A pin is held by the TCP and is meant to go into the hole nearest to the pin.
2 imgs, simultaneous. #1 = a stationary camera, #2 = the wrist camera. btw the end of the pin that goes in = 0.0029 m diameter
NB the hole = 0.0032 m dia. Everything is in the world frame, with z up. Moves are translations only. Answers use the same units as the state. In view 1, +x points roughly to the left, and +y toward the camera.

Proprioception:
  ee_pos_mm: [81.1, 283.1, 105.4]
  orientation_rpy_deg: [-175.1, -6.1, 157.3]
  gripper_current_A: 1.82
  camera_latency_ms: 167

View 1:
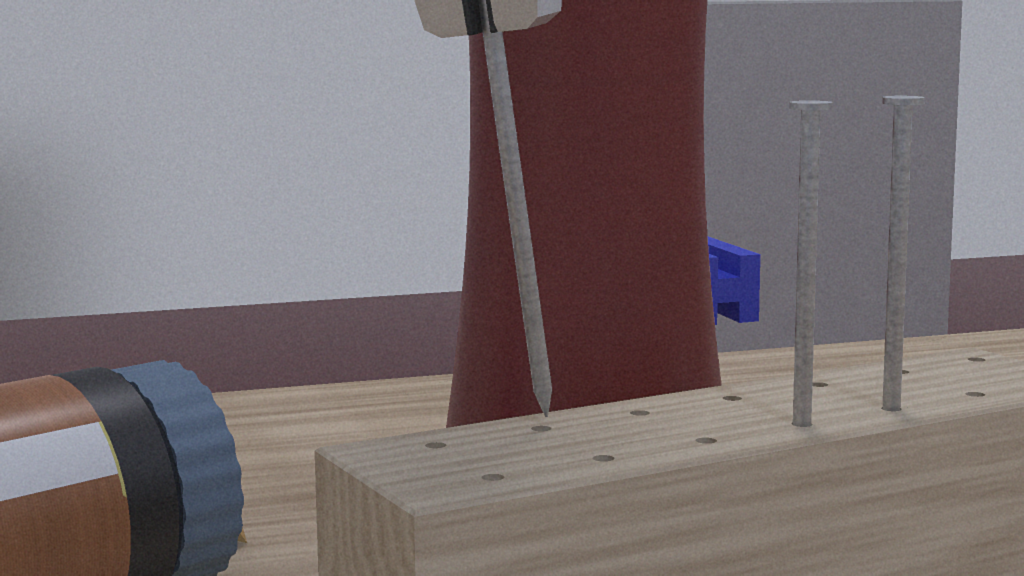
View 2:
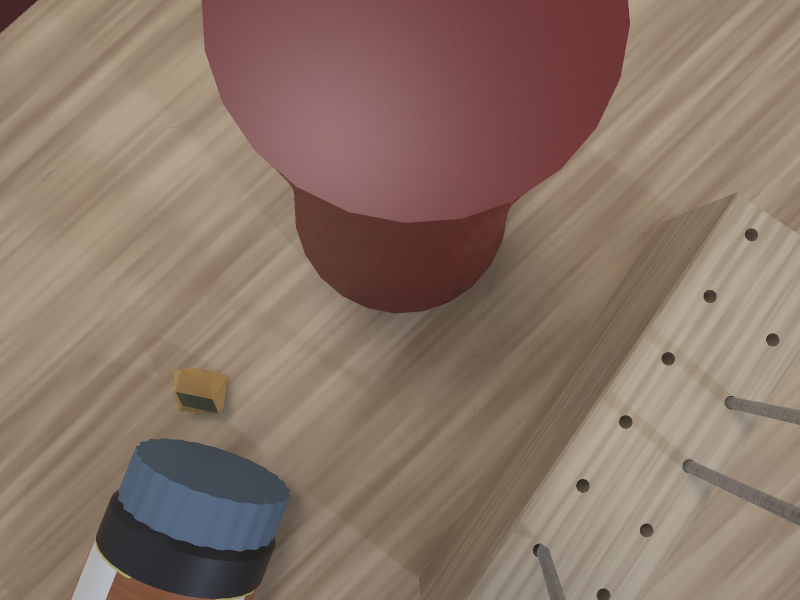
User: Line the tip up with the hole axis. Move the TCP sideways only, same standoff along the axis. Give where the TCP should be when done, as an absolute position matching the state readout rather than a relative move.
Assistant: [81.9, 284.9, 105.4]

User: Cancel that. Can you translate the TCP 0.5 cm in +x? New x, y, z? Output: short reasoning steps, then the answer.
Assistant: Now at [81.1, 283.1, 105.4]
Move by [5.0, 0.0, 0.0]
x: 81.1 + 5.0 = 86.1
y: 283.1 + 0.0 = 283.1
z: 105.4 + 0.0 = 105.4
=> [86.1, 283.1, 105.4]
